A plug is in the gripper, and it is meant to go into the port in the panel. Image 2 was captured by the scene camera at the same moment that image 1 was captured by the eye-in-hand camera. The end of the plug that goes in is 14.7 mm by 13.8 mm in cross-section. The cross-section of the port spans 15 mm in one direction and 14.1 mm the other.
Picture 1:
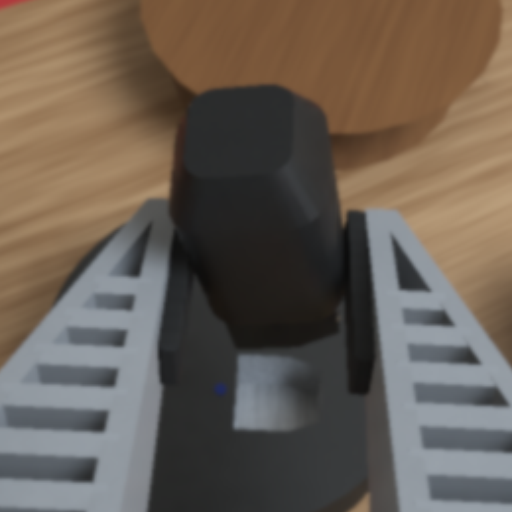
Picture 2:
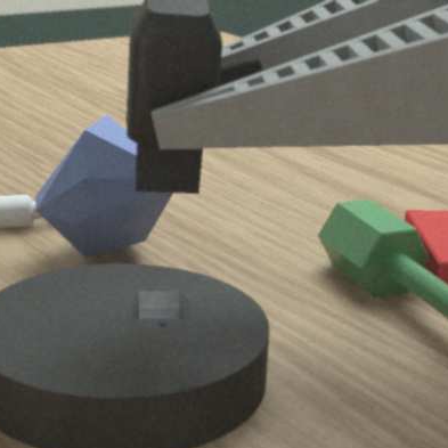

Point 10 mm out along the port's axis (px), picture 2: [161, 265]
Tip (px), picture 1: [289, 305]
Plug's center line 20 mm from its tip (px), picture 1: [267, 230]
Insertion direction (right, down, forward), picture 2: [-0.05, 0.92, 0.40]
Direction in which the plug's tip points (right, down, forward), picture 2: [-0.11, 0.82, 0.55]
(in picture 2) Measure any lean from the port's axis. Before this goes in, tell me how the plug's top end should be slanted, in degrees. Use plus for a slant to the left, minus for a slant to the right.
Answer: +2.5°
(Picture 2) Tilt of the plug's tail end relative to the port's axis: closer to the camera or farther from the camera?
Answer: Closer
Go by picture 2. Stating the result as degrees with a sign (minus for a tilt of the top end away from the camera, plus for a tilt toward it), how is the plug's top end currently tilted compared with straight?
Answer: +10.5°
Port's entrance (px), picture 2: [160, 304]
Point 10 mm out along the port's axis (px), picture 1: [282, 367]
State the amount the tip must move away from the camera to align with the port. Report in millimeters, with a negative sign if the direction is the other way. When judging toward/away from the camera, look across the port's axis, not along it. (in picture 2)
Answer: 0.0
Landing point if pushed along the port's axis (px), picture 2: [164, 304]
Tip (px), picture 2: [166, 176]
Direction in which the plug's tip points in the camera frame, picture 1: [0.16, 0.50, 0.85]
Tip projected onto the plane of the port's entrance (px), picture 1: [279, 397]
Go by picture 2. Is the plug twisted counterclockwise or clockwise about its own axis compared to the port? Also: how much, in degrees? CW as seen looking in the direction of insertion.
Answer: 0.0°
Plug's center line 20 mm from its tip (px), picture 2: [171, 94]
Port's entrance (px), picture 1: [279, 392]
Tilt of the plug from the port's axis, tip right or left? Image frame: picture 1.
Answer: Right
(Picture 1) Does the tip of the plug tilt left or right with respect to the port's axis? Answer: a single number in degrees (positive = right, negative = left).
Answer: 10.5
